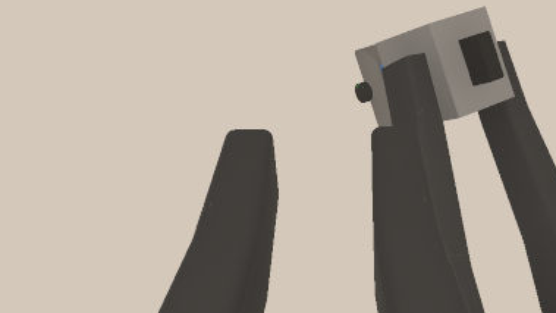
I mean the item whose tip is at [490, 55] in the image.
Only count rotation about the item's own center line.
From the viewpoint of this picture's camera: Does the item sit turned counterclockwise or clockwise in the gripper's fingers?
Counterclockwise

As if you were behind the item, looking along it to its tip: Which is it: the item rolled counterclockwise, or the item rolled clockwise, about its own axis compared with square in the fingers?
Clockwise

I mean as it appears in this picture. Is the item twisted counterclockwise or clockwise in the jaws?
Counterclockwise
